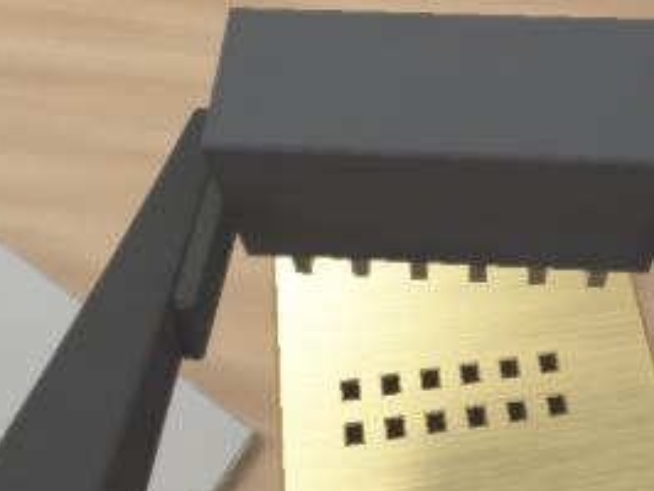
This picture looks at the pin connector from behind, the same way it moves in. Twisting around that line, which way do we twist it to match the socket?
Counterclockwise.
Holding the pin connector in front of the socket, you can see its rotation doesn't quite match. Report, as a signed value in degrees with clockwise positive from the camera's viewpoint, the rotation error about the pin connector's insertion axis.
+10.8 degrees
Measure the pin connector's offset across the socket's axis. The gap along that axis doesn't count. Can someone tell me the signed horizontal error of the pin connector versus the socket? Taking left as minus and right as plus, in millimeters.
-0.9 mm
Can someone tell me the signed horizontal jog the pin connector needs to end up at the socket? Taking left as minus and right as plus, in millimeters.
+0.9 mm
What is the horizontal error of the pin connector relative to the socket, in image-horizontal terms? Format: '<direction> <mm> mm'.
left 0.9 mm
